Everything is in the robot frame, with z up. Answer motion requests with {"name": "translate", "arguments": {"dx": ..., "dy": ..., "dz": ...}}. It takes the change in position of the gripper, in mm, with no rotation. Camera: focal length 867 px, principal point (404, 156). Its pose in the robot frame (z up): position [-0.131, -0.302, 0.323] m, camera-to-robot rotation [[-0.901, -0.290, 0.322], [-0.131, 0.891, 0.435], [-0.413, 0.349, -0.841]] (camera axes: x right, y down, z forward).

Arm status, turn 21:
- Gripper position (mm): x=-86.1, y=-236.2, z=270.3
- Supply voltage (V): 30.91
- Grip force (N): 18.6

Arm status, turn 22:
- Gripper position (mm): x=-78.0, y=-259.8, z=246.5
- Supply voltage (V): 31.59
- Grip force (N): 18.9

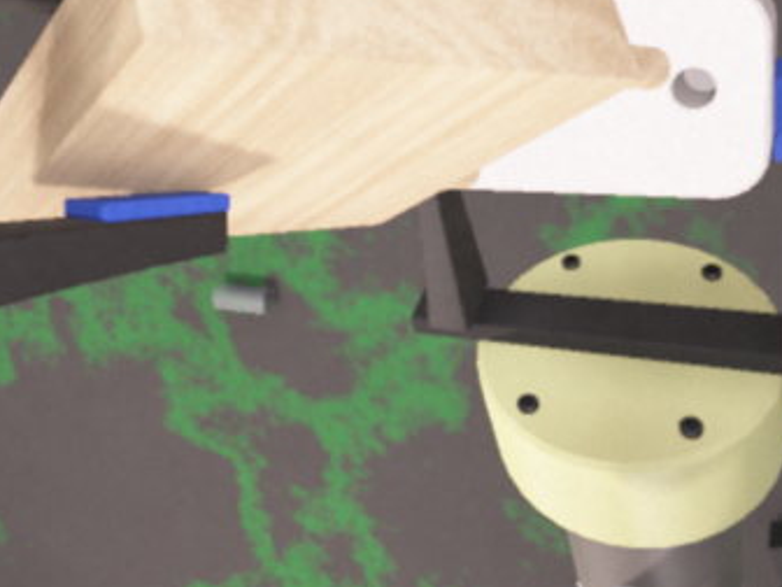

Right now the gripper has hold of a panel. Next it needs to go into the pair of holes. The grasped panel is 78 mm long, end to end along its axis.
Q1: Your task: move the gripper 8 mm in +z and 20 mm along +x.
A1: {"name": "translate", "arguments": {"dx": 20.0, "dy": 0.0, "dz": 8.0}}

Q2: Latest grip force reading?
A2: 18.9 N

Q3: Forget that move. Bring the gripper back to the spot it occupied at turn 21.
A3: {"name": "translate", "arguments": {"dx": -8.1, "dy": 23.6, "dz": 23.8}}

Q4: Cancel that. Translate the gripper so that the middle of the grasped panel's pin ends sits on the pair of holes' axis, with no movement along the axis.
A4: {"name": "translate", "arguments": {"dx": 1.1, "dy": -2.7, "dz": -0.3}}
